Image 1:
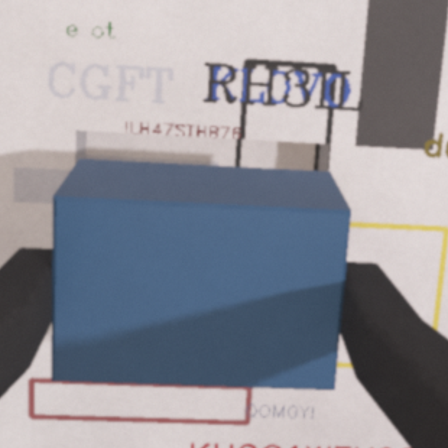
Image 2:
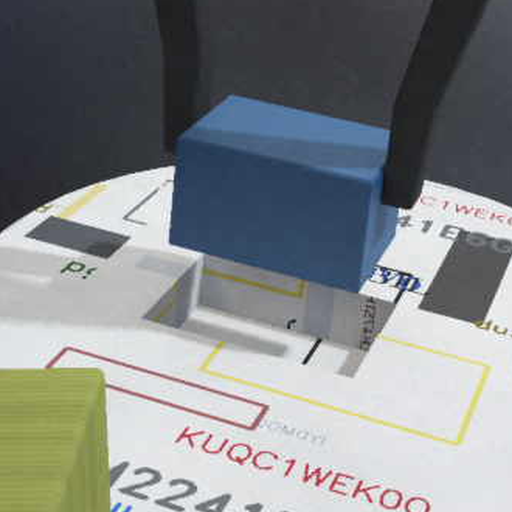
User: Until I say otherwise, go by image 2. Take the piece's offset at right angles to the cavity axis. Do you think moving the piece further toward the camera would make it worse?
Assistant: No
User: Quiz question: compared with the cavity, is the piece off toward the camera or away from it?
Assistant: Away from it
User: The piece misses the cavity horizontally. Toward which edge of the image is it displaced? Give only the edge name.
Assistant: right
